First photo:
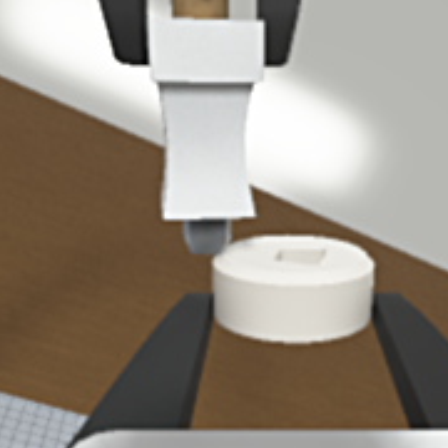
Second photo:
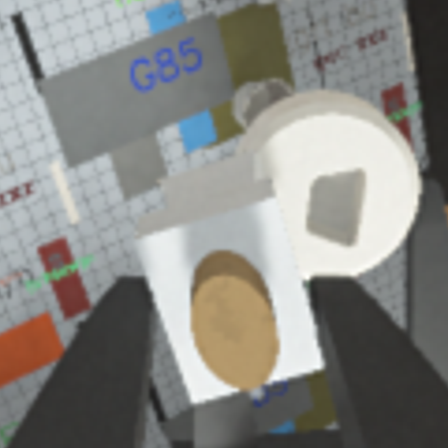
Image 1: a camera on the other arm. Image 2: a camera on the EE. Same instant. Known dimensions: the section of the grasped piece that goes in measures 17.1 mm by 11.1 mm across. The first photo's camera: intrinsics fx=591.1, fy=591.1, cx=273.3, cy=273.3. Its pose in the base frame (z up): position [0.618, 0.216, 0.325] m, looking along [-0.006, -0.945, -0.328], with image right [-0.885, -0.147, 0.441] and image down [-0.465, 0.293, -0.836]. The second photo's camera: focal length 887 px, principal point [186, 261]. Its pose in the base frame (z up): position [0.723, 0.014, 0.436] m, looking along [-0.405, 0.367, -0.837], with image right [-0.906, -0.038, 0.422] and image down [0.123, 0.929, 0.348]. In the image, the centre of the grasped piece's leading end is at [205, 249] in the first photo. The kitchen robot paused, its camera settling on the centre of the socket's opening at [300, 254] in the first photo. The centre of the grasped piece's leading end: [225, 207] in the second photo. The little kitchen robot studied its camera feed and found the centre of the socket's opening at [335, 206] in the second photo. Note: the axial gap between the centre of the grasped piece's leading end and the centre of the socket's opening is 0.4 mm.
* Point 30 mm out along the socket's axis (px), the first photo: [303, 132]
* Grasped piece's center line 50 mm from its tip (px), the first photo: [200, 39]
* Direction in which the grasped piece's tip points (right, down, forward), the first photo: [-0.01, 0.96, 0.29]
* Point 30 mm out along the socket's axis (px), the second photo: [358, 254]
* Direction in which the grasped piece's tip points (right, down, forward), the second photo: [0.02, -0.36, 0.93]
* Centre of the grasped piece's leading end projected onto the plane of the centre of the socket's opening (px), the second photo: [225, 206]
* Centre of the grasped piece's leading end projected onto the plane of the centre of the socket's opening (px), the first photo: [205, 250]
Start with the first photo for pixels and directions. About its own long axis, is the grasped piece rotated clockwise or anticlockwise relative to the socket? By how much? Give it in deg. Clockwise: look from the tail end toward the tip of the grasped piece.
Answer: Anticlockwise, 23°
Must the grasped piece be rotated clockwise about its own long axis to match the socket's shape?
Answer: Yes
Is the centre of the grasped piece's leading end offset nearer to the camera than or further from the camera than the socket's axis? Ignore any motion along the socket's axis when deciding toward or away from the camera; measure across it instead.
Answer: Further
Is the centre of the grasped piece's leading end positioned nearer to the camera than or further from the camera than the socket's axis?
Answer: Further
